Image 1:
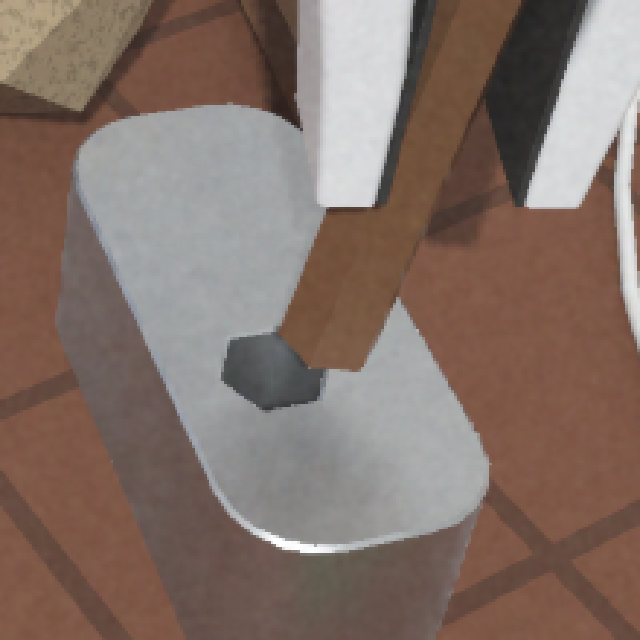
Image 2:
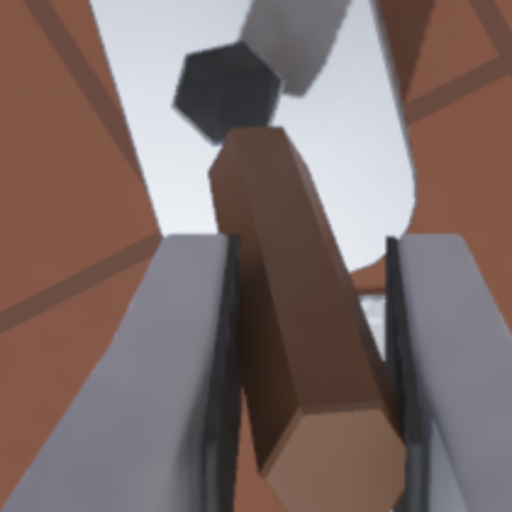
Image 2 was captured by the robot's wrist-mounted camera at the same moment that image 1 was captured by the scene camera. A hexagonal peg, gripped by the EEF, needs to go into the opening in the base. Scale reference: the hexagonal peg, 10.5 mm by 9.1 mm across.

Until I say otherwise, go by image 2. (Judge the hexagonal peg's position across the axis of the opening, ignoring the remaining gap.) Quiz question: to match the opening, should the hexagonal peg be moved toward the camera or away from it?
Toward it
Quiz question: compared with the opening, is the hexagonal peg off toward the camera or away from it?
Away from it
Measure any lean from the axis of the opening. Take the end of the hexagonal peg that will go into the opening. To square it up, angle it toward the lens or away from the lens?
Toward the lens
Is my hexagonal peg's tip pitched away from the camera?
Yes.
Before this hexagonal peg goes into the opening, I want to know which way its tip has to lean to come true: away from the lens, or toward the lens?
Toward the lens
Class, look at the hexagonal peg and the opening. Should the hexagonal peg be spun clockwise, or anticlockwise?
anticlockwise
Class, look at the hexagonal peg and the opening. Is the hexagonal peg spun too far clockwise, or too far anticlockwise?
clockwise
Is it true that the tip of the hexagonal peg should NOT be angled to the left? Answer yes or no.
yes
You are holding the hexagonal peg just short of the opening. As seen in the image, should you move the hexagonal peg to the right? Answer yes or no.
No
